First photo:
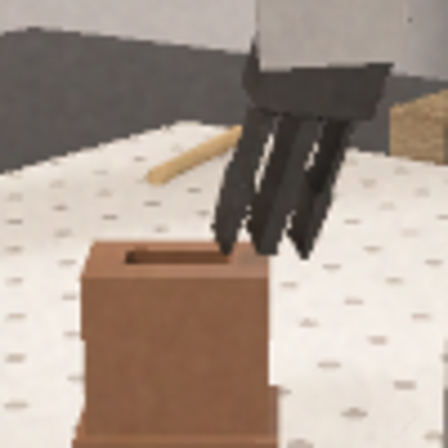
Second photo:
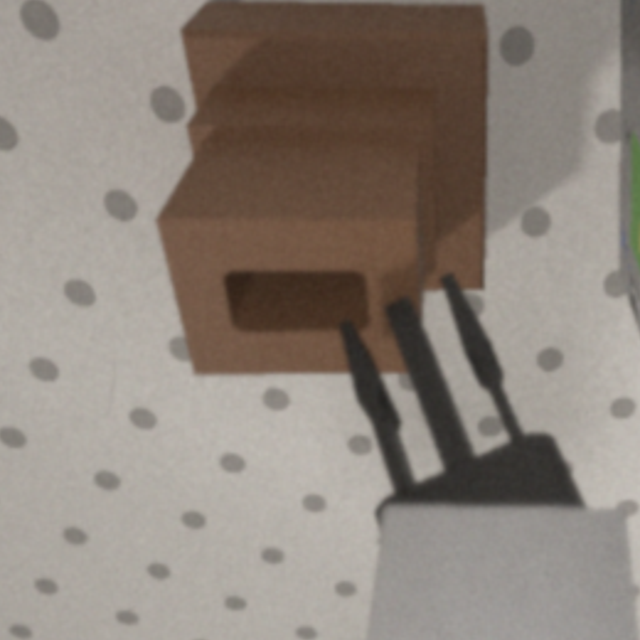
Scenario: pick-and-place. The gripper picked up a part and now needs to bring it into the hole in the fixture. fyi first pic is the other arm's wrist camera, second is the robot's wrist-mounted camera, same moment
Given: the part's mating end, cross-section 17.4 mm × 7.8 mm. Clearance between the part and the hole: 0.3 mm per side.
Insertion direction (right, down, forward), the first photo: [0.01, 0.94, 0.33]
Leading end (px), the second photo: (405, 318)
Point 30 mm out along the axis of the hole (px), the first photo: (175, 82)
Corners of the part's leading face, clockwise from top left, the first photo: (210, 227), (295, 233), (309, 260), (222, 254)
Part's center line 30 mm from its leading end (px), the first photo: (311, 89)
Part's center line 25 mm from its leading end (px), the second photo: (463, 468)
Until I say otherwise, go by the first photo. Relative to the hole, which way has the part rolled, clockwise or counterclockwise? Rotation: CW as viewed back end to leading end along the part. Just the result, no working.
Counterclockwise
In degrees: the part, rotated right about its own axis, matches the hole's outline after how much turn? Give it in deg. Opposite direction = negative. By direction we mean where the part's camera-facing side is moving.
-20
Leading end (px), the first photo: (259, 243)
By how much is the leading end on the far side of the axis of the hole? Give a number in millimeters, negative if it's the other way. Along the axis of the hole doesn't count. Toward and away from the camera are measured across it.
-1.5
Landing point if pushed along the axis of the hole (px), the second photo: (406, 308)
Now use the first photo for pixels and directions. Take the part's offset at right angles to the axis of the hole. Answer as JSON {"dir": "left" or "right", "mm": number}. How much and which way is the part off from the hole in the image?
{"dir": "right", "mm": 13.7}
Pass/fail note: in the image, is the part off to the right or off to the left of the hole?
Off to the right
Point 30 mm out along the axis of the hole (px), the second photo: (262, 439)
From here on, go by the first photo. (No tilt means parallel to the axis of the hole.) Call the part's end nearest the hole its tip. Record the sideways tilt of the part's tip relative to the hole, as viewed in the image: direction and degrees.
Left, 15°
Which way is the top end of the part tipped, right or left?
It's tipped right.
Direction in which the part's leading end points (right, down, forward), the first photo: [-0.25, 0.79, 0.55]
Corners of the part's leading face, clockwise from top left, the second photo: (337, 324), (452, 271), (469, 313), (362, 363)
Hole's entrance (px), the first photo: (178, 257)
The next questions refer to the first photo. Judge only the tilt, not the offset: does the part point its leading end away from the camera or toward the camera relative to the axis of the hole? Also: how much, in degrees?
Away, 16 degrees
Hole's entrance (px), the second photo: (298, 302)
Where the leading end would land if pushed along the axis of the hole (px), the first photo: (259, 259)
